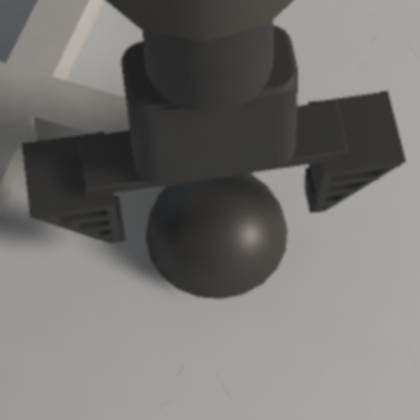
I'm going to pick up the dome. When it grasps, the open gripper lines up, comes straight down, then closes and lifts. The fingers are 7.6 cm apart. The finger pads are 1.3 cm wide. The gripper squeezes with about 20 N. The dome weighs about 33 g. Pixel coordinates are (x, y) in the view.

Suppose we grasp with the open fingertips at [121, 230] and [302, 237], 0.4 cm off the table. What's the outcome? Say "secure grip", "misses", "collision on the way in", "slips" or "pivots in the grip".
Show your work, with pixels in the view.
Way in: clear.
The fingers overlap it by 2.5 cm from their tips.
Width at the pads: 5.8 cm
Once gripped, the pads press on it about 15° from head-on.
Weight: about 33 g
Center of mass: [216, 222], 0.2 cm horizontally from the middle of where it's gripped
The pads can hold that.
Answer: secure grip
